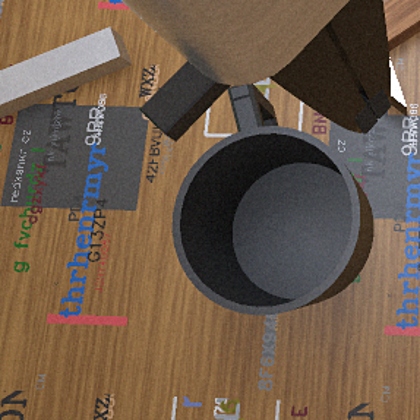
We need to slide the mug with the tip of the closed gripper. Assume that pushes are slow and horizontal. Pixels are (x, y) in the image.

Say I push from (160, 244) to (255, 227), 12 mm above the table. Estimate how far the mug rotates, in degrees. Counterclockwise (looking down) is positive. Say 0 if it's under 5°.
0
